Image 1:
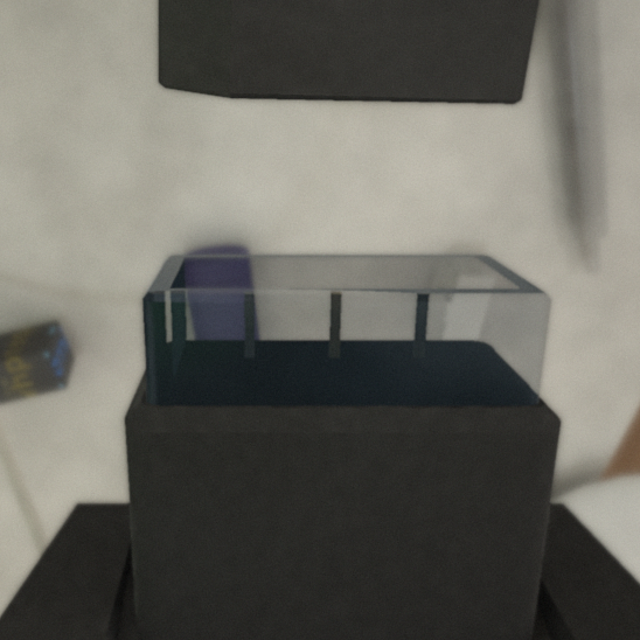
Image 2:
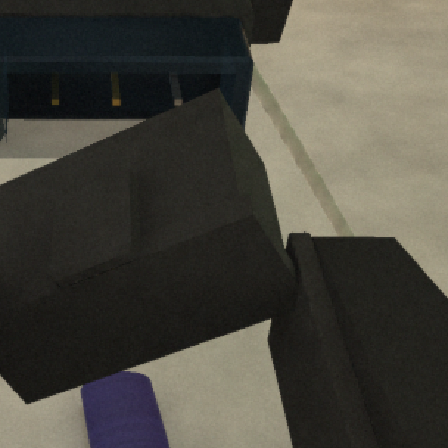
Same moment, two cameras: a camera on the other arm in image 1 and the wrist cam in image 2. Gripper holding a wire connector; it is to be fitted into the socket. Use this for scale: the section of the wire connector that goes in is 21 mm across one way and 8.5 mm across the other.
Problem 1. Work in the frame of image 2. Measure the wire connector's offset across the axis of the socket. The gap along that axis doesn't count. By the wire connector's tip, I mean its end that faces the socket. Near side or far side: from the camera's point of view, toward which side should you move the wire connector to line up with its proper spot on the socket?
Far side

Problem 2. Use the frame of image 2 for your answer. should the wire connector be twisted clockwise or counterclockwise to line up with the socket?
clockwise

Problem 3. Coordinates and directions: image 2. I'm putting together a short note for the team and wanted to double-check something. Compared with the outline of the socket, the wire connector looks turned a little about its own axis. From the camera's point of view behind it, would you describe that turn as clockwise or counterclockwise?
Counterclockwise

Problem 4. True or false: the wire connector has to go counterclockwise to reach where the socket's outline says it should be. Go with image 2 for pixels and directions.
False.

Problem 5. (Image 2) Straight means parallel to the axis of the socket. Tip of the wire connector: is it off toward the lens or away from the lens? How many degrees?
Away from the lens, 4°

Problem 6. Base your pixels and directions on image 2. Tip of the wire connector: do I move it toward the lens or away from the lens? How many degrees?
Toward the lens, 4°

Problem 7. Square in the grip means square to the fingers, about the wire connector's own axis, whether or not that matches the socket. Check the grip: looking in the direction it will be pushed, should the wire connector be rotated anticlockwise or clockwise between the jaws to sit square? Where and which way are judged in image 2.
It should be rotated clockwise between the jaws.

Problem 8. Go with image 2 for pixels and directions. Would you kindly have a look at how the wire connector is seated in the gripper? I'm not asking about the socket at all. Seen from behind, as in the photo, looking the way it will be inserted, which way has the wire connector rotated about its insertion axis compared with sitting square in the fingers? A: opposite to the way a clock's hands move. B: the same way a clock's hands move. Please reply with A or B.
A

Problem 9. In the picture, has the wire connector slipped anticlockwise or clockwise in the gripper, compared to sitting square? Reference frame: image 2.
anticlockwise

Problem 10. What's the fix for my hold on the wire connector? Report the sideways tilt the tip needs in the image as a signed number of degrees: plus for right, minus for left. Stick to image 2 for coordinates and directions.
-3°

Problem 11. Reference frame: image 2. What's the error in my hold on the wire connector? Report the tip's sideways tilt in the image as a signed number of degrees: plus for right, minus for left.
3°

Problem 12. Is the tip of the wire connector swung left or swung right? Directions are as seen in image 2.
It's swung right.
